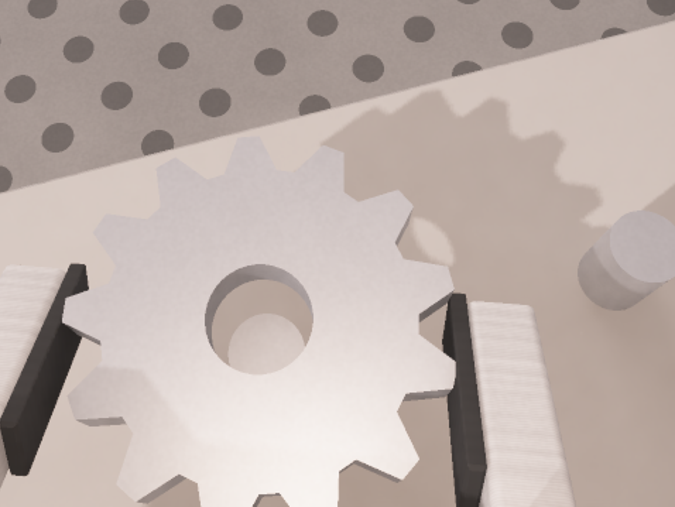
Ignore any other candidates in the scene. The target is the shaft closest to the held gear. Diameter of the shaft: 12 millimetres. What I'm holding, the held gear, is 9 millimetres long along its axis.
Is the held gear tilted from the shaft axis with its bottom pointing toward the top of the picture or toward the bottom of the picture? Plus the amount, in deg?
0 deg
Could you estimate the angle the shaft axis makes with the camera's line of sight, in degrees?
11 deg
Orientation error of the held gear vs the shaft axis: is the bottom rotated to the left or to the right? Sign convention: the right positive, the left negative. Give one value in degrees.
0
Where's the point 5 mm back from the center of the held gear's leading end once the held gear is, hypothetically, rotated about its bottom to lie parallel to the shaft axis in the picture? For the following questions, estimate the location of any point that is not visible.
[260, 323]
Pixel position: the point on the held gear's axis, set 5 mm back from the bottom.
[260, 323]
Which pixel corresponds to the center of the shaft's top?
[266, 352]
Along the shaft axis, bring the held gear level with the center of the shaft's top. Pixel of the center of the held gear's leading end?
[265, 339]
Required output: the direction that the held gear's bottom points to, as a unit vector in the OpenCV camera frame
[0.04, 0.47, 0.88]
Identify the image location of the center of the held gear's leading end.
[262, 330]
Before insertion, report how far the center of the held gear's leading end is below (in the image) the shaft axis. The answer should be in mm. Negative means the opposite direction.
-2.0
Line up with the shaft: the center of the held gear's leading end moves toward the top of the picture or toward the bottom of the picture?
Down
